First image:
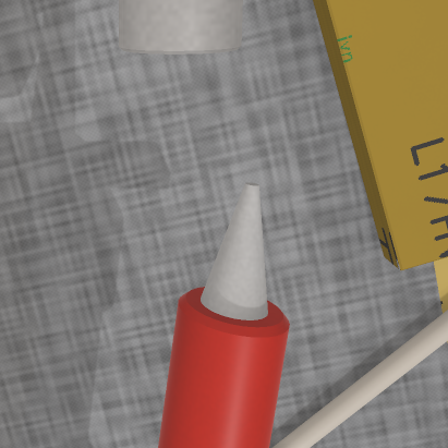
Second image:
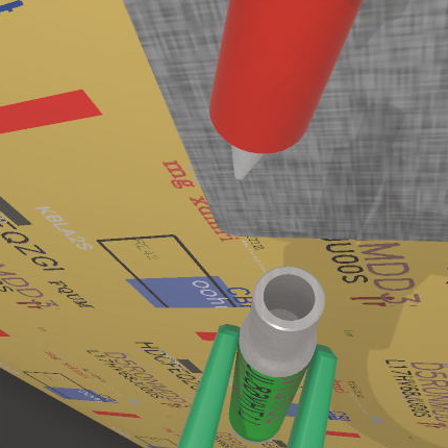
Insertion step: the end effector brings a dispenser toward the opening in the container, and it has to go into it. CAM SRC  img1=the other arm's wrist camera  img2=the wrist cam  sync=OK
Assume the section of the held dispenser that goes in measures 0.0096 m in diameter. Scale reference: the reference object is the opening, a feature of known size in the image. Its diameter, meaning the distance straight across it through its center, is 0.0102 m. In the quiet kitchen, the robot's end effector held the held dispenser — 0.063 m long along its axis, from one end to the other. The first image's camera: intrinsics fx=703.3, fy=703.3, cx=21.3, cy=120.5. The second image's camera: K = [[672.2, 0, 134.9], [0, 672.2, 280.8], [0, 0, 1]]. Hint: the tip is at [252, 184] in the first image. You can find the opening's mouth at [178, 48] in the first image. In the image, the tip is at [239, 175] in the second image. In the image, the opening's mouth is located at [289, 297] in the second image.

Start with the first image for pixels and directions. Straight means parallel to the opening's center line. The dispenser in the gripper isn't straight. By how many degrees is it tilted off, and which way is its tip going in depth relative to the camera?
3°, tip away from the camera
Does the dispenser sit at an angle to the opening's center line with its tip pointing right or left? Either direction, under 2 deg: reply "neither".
right
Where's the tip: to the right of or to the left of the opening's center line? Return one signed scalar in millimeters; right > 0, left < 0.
9.6
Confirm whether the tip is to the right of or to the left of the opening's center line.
right
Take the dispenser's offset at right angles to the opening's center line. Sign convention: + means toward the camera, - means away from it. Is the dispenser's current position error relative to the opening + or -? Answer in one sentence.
The error is -.
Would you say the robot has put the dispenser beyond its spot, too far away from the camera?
Yes
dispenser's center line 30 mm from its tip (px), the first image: [222, 377]
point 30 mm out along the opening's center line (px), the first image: [175, 283]
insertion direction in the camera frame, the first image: [-0.03, -0.98, -0.19]
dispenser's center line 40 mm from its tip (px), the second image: [289, 13]
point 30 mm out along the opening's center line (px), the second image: [310, 222]
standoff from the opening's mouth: 20.8 mm
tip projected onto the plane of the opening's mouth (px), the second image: [235, 230]
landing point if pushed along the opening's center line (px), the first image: [257, 38]
